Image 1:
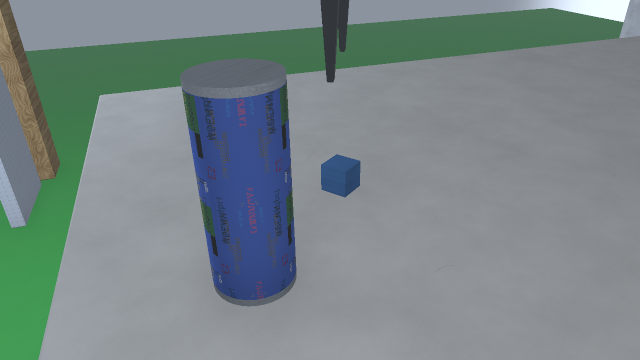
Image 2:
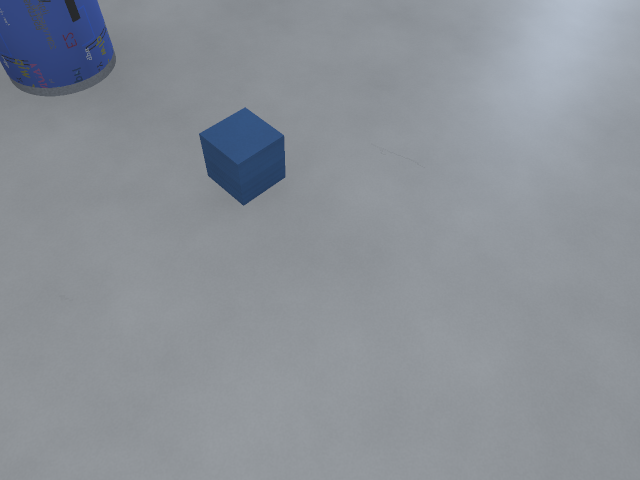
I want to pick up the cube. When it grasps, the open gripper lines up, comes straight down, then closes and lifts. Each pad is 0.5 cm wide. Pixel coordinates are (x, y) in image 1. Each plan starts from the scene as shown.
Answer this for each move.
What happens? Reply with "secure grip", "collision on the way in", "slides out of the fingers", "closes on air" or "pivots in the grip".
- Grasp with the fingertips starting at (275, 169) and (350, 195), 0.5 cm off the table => slides out of the fingers
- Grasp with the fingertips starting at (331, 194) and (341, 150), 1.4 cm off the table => secure grip
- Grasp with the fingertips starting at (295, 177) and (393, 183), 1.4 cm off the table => slides out of the fingers
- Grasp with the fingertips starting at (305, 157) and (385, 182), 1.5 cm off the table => secure grip
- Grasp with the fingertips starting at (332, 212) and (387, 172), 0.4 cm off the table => closes on air
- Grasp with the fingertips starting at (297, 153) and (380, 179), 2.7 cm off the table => closes on air
